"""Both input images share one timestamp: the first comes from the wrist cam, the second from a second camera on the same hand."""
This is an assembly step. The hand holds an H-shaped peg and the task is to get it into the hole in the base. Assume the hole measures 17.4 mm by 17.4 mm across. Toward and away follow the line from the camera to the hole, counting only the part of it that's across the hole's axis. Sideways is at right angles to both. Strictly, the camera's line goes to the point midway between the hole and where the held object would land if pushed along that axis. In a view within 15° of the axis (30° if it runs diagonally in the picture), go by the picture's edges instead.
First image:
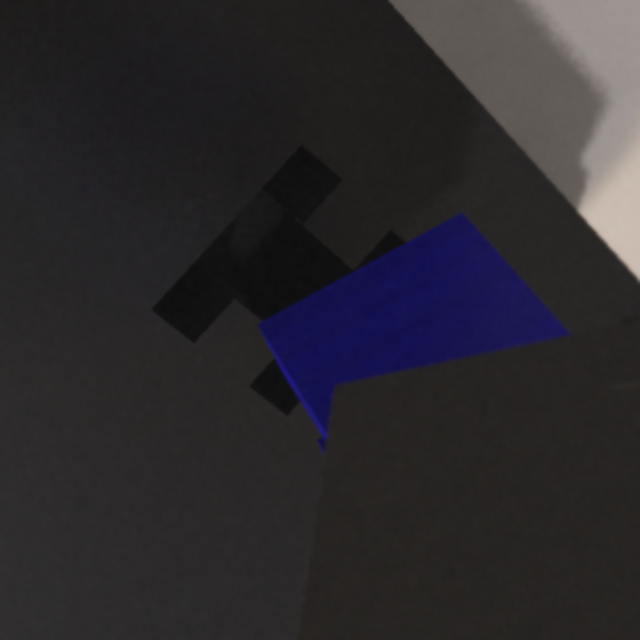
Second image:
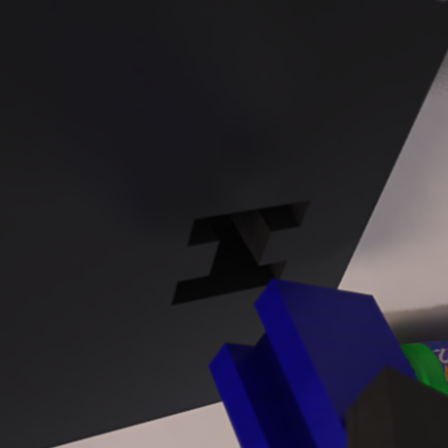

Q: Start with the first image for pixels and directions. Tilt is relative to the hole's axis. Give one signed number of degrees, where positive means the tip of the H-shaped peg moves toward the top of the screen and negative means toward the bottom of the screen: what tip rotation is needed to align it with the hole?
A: -7.0

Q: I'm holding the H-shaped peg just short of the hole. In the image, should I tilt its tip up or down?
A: Down

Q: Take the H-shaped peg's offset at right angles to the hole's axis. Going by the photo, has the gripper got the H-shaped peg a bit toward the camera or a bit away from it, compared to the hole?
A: A bit away from the camera, 1.0 mm.

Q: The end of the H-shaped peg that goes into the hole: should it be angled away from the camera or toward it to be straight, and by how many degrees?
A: Toward the camera, 2.9°

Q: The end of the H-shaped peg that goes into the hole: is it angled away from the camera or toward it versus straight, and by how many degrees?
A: Away from the camera, 2.9°

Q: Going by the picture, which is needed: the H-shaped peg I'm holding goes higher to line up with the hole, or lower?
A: lower

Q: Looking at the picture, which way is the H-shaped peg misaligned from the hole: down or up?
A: Up

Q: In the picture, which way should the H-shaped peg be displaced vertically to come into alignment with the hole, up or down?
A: Down

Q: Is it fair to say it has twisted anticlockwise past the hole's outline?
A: No
